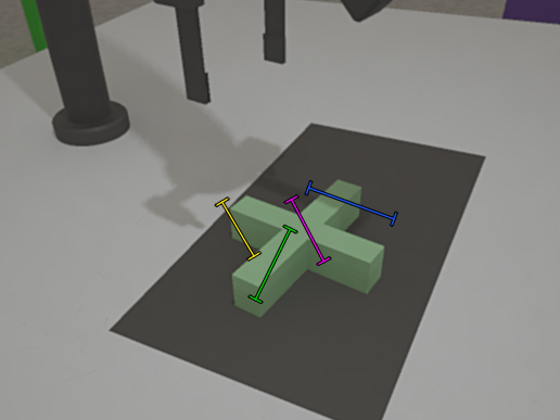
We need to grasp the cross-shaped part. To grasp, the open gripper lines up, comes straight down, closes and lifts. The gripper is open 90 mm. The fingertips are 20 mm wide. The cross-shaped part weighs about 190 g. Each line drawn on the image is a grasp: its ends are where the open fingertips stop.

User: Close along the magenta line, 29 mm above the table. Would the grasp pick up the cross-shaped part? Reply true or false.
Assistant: true
